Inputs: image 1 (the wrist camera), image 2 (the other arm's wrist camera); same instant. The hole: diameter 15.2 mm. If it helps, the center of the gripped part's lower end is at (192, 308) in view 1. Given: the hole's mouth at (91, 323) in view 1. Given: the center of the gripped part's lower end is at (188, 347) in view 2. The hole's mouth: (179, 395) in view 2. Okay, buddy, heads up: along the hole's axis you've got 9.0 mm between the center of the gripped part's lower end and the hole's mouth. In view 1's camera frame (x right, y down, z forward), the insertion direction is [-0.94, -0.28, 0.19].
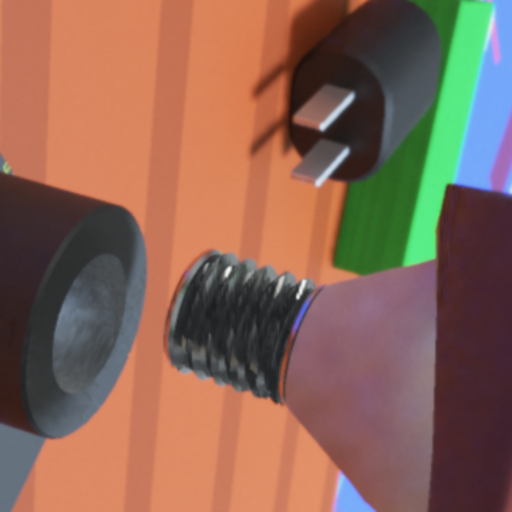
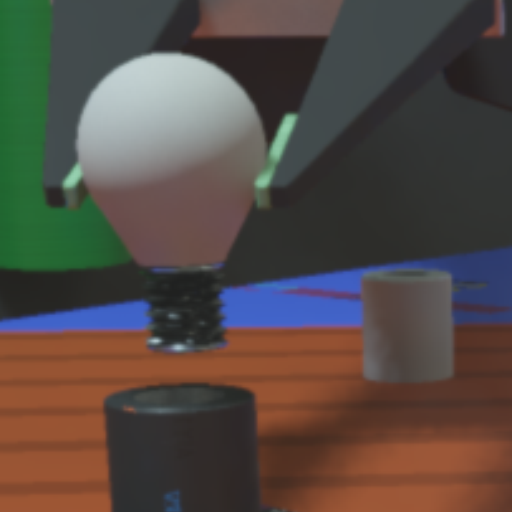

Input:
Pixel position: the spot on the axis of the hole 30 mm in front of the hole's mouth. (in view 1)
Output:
(358, 404)

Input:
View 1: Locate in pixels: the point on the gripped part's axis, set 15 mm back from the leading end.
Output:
(322, 350)

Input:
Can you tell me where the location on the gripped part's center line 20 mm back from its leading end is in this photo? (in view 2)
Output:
(178, 224)

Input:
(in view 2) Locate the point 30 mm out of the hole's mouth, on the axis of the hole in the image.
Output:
(168, 215)

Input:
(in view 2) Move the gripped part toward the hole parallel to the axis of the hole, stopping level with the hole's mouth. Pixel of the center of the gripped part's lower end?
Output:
(191, 401)

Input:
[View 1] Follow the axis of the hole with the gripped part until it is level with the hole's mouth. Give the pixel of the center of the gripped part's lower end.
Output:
(116, 285)

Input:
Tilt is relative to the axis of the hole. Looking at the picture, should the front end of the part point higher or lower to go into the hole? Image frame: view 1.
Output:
lower

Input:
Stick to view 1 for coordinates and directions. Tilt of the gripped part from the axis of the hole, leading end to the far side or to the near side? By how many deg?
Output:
0°

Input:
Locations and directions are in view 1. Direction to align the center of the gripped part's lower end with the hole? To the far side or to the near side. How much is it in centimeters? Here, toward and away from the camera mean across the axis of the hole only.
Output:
Near side, 0.3 cm

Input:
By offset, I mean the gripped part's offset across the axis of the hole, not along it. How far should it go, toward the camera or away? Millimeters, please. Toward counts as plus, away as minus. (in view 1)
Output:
+3 mm

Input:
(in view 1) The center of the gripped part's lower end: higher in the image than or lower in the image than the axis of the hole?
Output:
Higher

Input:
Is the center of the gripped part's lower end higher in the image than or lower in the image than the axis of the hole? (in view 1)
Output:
Higher
